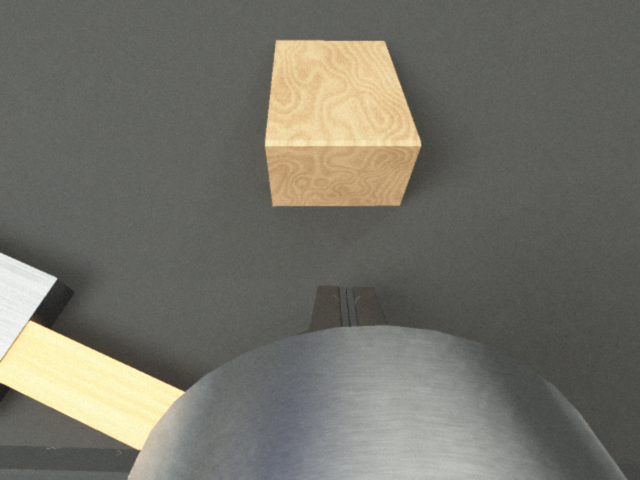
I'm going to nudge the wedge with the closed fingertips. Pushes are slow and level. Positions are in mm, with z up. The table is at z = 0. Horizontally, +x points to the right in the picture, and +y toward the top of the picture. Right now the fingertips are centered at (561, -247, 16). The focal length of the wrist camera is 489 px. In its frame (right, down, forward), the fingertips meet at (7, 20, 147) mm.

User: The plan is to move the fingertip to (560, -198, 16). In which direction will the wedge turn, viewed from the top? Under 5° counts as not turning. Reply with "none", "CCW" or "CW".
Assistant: none

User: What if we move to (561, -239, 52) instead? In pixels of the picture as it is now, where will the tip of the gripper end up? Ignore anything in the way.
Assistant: (354, 229)
